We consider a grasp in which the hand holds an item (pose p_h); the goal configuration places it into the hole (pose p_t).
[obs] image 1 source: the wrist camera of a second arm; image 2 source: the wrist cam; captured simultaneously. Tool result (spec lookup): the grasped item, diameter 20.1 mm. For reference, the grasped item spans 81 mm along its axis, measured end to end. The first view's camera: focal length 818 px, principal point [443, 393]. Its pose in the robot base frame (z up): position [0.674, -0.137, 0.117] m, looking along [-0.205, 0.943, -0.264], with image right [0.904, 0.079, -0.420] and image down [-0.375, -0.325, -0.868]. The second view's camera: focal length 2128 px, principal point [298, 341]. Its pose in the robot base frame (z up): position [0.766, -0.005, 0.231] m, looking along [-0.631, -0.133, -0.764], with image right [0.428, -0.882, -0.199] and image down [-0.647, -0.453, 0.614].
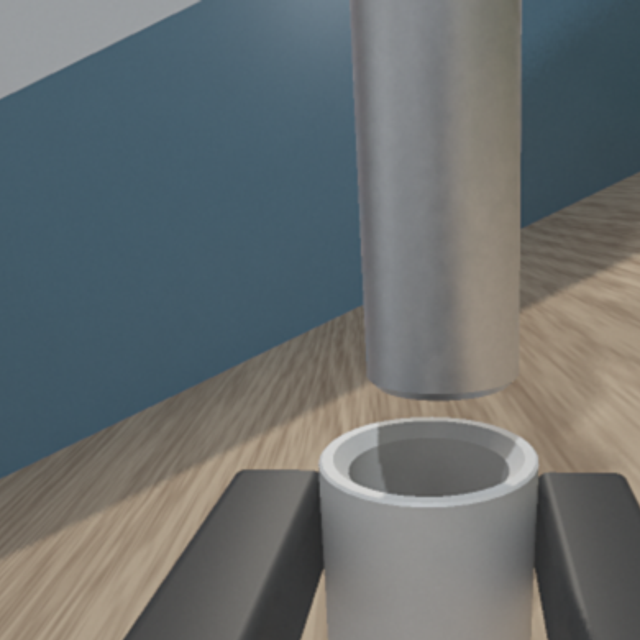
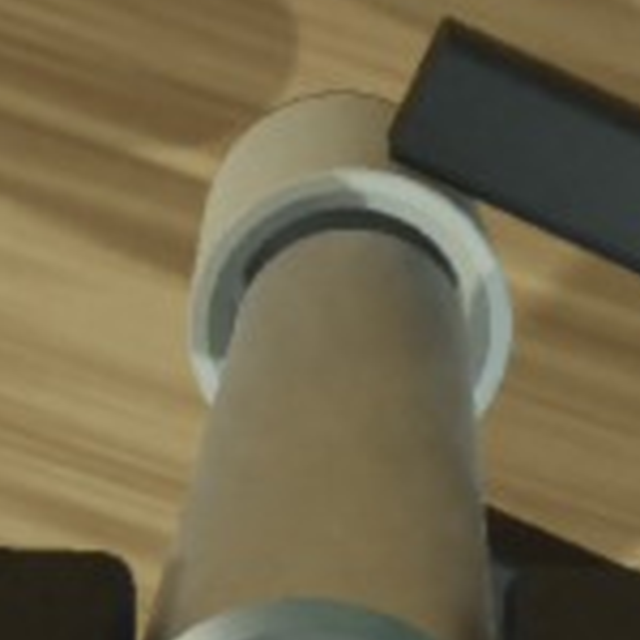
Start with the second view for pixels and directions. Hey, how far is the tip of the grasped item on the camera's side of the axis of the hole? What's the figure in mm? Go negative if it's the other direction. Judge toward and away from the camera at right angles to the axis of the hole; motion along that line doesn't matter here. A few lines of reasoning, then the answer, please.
The second view: tip at [352, 338], hole at [349, 329]
The first view: tip at [443, 381], hole at [429, 454]
Let g be the gap along the axis, d the offset away from the second view's camera, and s the offset to the right in the second view
s ≈ 0.2 mm
In the second view it looks 0.8 mm out along the axis: 0.28 g + 0.96 d = 0.8
In the first view it looks 9.7 mm out along the axis: 0.92 g - 0.18 d - 0.35 s = 9.7
Solving: g = 10.2 mm, d = -2.1 mm
So: 2.1
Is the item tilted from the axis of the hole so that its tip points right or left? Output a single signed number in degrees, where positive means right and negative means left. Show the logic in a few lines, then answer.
Tip at [352, 338]
50 mm back along its center line: [330, 558]
If it were straight, that would be at [371, 558]
The difference has a component of 40.5 px left
At about 15.6 px/mm, that's 40.5 / 15.6 = 2.6 mm
Its back end leans asin(2.6 / 50) = 3° that way, so its tip points right
So: 3
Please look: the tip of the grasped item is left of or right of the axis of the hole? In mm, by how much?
right, 0.2 mm
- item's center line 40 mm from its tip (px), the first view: [436, 59]
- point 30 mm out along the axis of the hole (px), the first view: [428, 232]
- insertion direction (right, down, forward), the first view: [0.00, 0.95, 0.33]
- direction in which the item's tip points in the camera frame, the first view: [0.02, 0.96, 0.28]
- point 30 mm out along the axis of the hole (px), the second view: [358, 436]
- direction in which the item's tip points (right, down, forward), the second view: [0.05, -0.28, 0.96]
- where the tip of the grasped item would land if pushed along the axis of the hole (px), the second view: [349, 307]
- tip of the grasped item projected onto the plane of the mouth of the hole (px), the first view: [443, 452]
